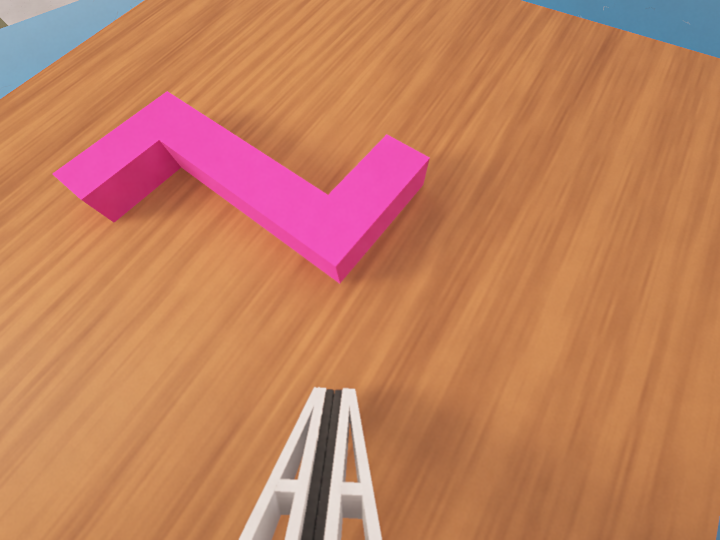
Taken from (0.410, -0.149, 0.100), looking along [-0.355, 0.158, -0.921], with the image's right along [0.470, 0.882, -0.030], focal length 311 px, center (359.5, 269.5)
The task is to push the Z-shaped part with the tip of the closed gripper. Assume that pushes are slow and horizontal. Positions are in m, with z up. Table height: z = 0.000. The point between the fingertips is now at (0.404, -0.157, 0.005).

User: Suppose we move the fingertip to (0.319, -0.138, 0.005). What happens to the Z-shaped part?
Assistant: It slides, and turns counterclockwise by about 25° (seen from above).

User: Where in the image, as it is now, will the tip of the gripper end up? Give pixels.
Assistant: (282, 164)

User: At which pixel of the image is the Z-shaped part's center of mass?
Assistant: (246, 179)

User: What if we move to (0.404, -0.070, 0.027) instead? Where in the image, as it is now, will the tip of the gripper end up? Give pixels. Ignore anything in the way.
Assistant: (622, 226)
